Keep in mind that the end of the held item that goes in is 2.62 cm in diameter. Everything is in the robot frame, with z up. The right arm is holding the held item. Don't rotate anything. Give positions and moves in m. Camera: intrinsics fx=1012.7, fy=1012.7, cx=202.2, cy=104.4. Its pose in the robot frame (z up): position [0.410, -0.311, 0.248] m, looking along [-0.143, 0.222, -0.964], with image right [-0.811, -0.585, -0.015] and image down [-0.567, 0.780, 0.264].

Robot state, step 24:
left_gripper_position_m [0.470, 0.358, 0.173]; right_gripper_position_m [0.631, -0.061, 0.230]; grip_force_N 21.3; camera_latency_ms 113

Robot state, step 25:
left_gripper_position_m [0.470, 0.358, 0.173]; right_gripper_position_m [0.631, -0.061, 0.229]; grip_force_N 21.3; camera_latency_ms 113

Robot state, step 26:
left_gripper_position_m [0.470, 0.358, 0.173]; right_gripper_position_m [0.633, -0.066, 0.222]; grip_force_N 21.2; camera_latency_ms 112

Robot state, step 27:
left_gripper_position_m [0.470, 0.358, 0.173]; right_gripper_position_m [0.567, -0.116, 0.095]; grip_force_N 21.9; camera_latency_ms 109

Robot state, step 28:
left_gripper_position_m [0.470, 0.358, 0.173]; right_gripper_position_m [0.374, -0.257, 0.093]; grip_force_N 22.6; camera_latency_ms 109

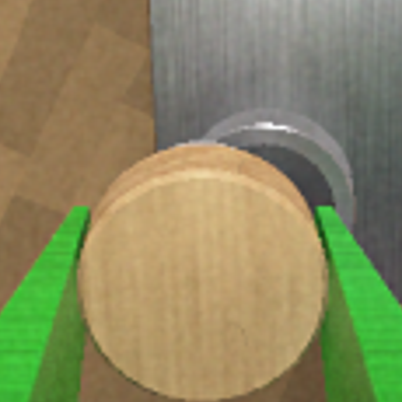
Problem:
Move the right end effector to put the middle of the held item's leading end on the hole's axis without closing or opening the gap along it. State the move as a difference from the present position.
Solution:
[-0.012, -0.002, 0.001]
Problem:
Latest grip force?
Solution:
22.6 N
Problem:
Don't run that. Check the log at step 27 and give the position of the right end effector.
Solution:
[0.567, -0.116, 0.095]
